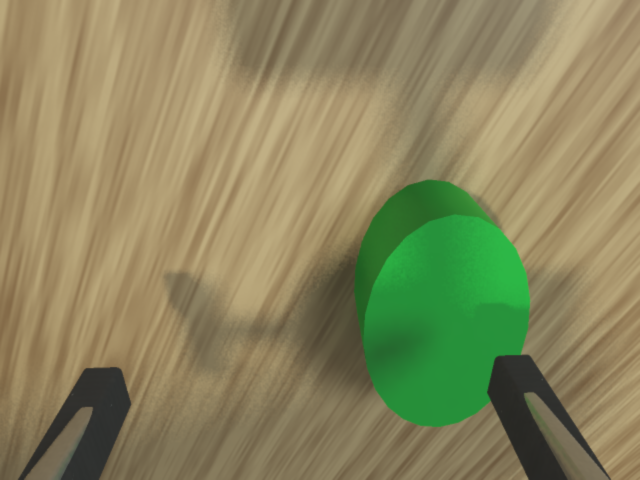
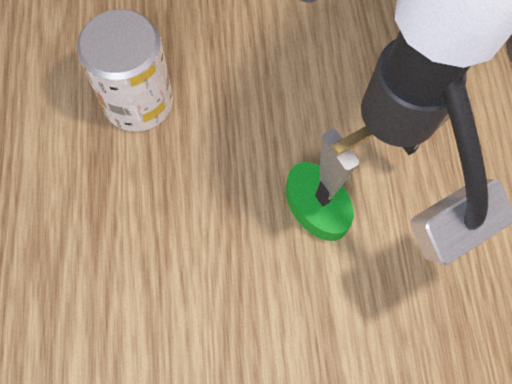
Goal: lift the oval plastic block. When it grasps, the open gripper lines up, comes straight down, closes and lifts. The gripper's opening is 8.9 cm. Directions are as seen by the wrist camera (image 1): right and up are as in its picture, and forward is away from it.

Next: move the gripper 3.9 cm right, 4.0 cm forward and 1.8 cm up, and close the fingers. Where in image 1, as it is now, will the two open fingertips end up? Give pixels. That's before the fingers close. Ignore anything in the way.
[297, 292] and [559, 285]

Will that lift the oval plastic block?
Yes.

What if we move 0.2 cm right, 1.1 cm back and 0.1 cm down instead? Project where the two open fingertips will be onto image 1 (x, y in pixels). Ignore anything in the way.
[113, 406] and [516, 393]
